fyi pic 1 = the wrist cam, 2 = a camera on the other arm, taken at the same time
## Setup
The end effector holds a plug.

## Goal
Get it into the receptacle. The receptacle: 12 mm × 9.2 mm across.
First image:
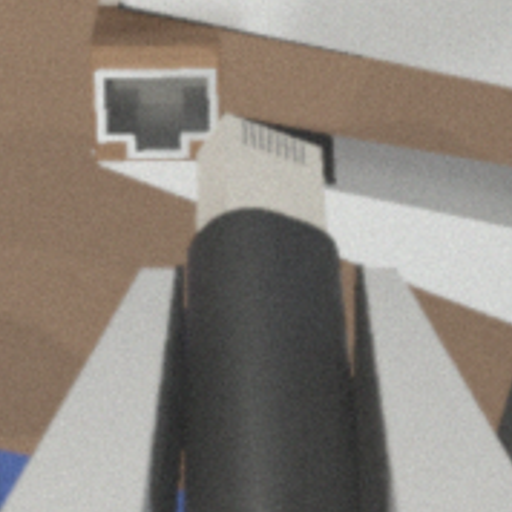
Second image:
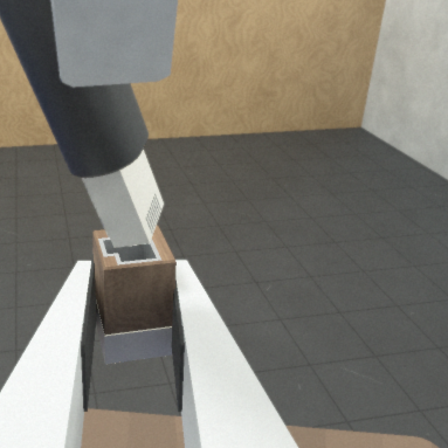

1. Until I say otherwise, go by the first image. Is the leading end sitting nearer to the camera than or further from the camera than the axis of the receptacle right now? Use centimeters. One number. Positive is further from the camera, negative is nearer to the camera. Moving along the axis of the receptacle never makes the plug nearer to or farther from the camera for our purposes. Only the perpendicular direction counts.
+0.1
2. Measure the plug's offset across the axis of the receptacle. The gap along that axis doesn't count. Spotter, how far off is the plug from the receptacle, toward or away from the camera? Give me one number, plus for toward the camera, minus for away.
-1 mm
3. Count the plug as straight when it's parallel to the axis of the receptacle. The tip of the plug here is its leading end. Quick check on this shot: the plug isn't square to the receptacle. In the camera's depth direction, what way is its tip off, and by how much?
Toward the camera, 20°
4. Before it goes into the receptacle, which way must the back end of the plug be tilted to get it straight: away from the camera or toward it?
The back end must be tilted 20° toward the camera.
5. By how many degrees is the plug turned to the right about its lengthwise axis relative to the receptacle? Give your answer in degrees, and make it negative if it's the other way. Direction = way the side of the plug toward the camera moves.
+27
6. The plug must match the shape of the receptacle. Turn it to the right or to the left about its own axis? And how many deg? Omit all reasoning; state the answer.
27° left
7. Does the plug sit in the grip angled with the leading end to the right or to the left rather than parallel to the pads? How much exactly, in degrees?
2° left
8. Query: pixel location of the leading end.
(258, 149)
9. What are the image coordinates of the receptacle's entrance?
(156, 105)
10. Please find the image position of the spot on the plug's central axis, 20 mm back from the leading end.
(264, 291)
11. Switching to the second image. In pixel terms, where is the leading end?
(140, 226)
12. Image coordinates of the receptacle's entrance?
(132, 244)
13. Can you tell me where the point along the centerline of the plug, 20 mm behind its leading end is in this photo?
(99, 127)
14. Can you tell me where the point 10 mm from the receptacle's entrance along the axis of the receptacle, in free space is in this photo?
(133, 200)
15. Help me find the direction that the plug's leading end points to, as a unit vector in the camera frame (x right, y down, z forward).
[0.33, 0.82, 0.47]
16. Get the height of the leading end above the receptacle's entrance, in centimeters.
1.1
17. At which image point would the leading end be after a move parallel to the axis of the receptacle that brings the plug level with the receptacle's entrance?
(139, 276)
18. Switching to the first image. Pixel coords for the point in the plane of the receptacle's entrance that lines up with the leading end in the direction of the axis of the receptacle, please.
(255, 112)
